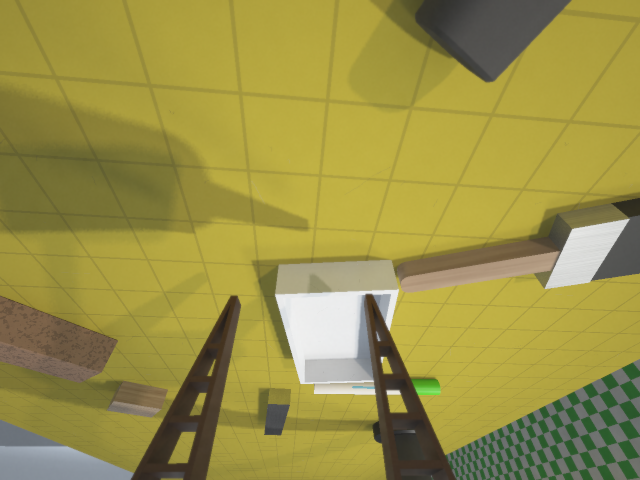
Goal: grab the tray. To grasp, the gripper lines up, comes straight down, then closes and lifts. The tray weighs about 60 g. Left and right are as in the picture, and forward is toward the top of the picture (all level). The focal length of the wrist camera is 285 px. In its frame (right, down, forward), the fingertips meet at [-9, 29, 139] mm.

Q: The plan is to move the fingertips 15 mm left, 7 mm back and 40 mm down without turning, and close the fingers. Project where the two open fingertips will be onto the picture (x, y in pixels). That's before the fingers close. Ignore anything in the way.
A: [230, 252] and [331, 250]

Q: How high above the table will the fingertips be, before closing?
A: 4 mm

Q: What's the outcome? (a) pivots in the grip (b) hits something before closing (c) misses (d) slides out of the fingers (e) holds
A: c
